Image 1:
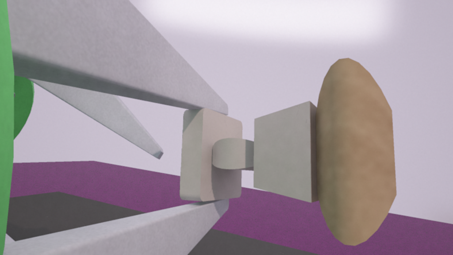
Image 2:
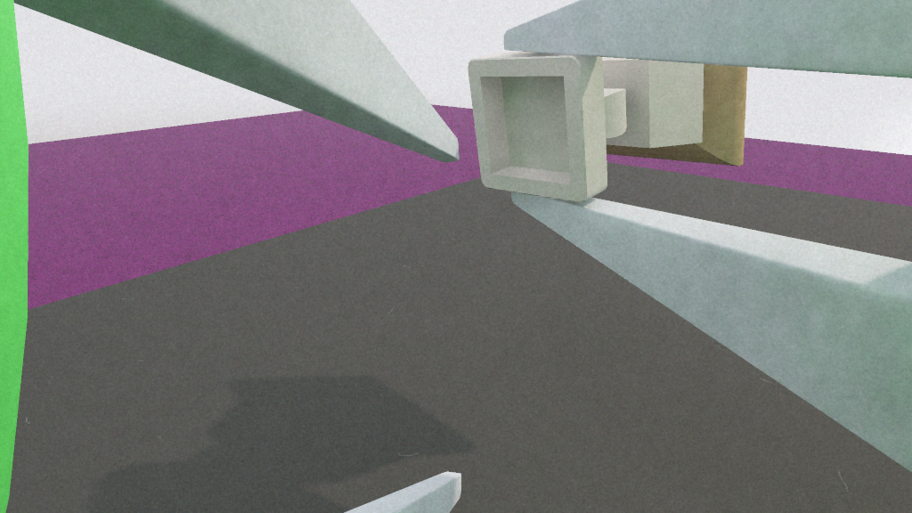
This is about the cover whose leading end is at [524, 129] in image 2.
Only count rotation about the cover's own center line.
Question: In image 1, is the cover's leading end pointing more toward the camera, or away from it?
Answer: away
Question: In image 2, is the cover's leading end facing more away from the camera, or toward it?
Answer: toward
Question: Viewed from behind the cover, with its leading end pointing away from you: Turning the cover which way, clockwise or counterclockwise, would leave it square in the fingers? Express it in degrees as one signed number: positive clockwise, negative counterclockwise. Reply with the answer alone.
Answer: -4
